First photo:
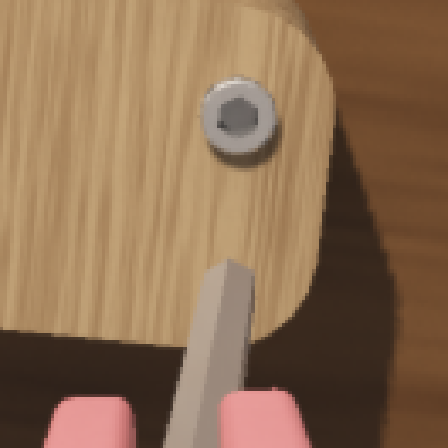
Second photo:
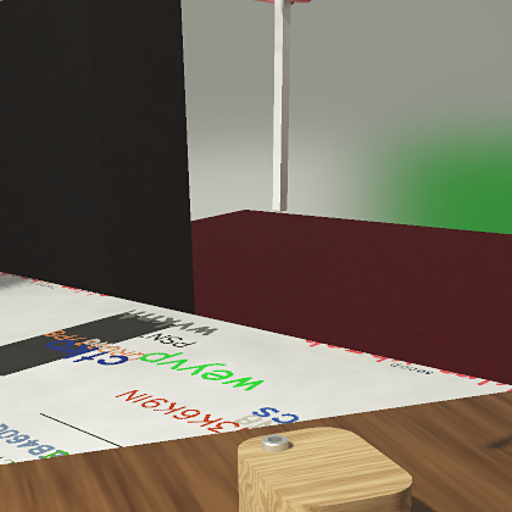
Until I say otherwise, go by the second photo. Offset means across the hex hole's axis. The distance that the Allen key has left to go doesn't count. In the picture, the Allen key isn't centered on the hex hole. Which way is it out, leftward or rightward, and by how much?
Rightward, 2 mm
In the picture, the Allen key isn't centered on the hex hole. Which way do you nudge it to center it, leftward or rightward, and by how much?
Leftward, 2 mm
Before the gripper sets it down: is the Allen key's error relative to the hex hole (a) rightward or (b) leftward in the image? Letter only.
a
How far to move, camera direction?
1 mm away from the camera.
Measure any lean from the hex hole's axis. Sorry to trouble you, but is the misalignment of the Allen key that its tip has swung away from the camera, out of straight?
Yes
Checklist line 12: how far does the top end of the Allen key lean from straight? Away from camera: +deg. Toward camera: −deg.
-3.3°
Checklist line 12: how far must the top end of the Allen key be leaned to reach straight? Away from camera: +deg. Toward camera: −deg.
3.3°
